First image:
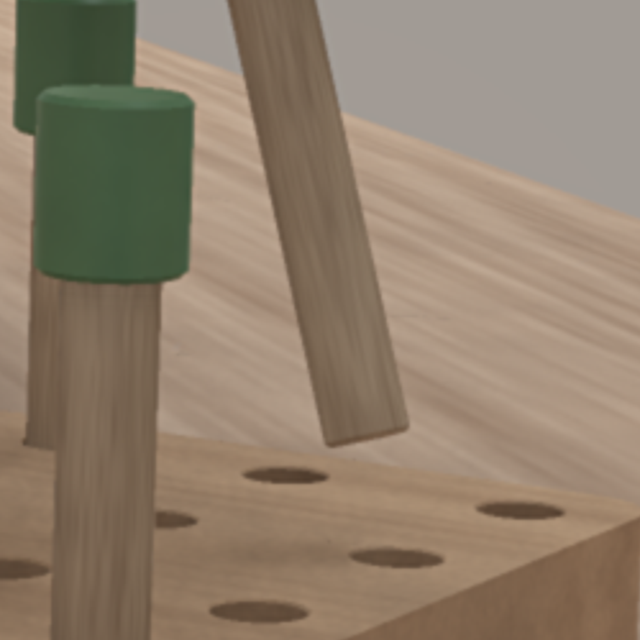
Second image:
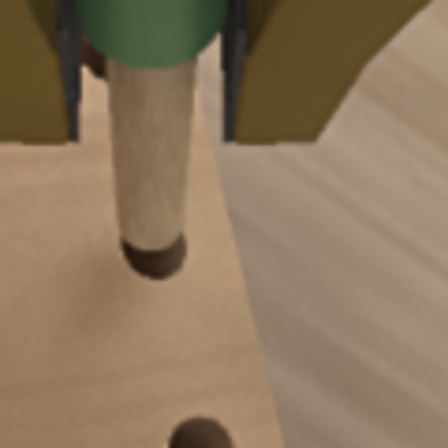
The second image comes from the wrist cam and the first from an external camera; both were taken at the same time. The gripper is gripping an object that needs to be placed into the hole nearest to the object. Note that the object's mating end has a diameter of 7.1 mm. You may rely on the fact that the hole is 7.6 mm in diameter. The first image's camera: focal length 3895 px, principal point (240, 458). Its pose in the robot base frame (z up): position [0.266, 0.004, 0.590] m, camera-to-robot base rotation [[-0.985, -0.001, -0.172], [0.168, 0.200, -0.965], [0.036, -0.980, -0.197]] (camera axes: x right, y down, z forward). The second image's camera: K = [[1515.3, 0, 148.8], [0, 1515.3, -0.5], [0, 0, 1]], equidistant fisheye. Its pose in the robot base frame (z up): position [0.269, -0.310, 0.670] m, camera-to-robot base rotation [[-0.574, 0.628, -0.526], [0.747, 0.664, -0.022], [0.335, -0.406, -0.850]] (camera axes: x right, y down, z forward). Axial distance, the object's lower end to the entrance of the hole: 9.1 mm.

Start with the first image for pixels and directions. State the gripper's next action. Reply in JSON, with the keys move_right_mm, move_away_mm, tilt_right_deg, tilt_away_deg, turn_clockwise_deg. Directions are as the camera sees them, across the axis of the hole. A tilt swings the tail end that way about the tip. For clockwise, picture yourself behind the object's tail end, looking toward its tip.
{"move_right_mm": 2.8, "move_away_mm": -2.5, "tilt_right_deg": 15, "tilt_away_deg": -13, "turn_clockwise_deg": 0}
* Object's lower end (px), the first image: (368, 439)
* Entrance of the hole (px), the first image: (397, 556)
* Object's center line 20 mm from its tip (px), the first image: (315, 199)
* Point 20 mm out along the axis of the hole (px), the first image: (408, 312)
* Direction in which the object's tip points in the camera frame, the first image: [0.21, 0.98, -0.03]
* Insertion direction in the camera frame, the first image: [-0.04, 0.98, 0.20]
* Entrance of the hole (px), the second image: (154, 245)
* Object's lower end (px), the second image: (150, 218)
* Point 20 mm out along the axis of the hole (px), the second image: (224, 191)
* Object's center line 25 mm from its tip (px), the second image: (151, 134)
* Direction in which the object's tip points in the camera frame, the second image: [0.00, 0.43, 0.90]
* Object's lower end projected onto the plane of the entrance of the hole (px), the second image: (122, 241)
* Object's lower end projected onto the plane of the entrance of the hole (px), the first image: (363, 548)
